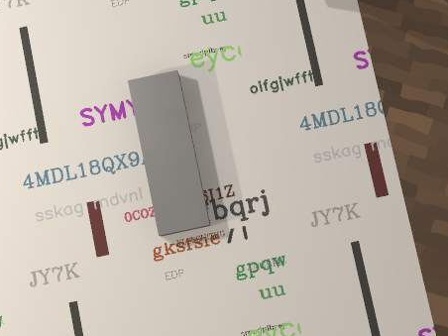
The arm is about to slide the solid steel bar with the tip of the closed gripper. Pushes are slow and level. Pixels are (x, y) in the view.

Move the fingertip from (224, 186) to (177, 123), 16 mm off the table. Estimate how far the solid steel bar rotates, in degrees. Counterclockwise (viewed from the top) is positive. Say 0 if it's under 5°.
9
